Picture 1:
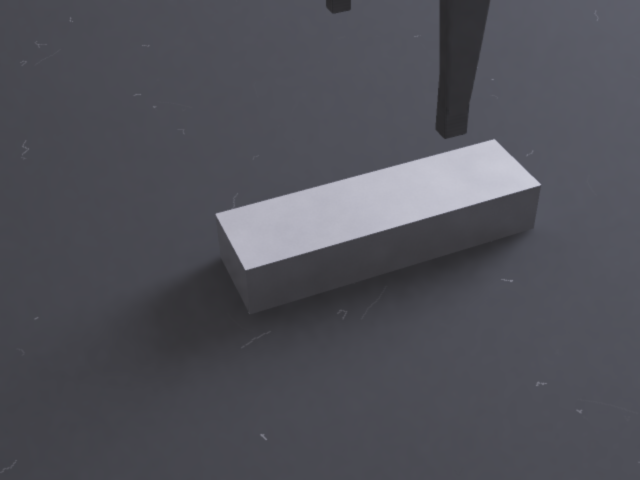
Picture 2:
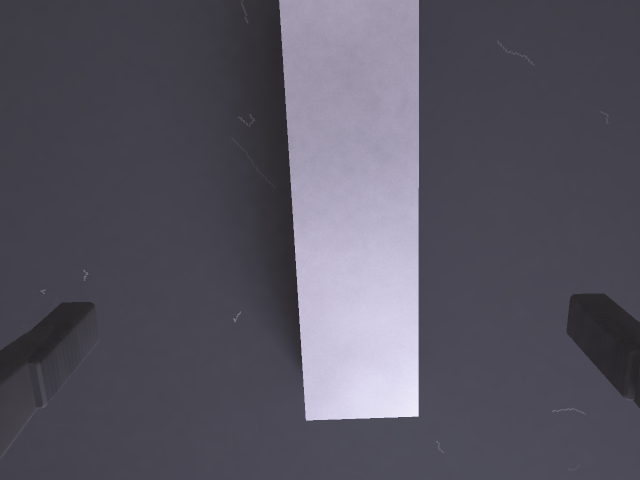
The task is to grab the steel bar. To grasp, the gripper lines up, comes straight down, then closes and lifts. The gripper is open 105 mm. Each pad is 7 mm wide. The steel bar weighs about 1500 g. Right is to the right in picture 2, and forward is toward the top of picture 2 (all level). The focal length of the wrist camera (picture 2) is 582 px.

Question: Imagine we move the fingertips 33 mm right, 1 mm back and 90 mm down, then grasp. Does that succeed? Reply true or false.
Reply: true

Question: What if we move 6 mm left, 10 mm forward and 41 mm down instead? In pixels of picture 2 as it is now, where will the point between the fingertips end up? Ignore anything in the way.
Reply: (310, 225)

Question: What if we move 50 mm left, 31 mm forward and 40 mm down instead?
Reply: (147, 153)

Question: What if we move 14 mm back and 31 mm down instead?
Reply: (330, 318)

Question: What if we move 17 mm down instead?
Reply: (330, 290)
